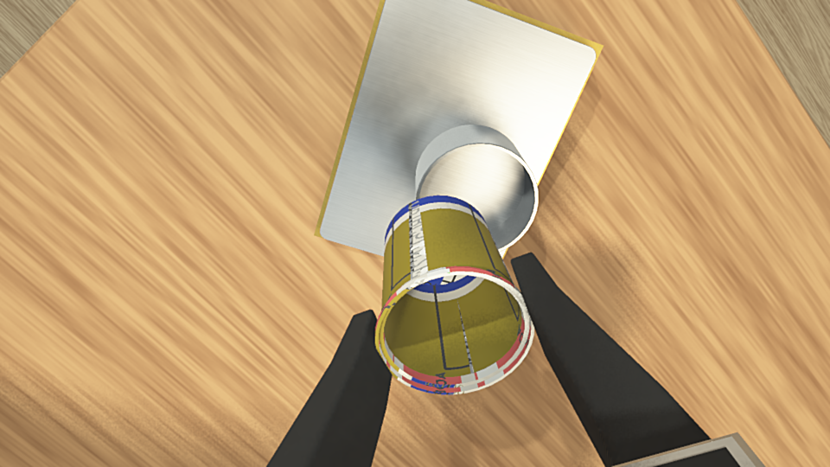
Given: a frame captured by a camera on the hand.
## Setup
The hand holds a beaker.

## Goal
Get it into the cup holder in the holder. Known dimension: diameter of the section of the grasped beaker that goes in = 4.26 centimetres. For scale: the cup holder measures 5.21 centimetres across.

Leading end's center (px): (437, 242)
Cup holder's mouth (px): (477, 203)
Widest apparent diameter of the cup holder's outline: 117 px
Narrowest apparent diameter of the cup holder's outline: 106 px
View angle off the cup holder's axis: 23.2°
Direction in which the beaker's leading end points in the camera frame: [-0.06, -0.50, 0.87]
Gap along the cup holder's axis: 27.0 mm
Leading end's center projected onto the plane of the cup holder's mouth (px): (434, 215)
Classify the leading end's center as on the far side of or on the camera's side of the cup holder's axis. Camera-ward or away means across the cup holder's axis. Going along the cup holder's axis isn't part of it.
Far side
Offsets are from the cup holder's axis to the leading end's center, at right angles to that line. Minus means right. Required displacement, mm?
-19.8 mm
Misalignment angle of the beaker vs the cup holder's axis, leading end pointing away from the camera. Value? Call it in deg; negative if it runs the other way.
-4.8
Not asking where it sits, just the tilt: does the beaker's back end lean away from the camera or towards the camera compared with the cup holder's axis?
Away
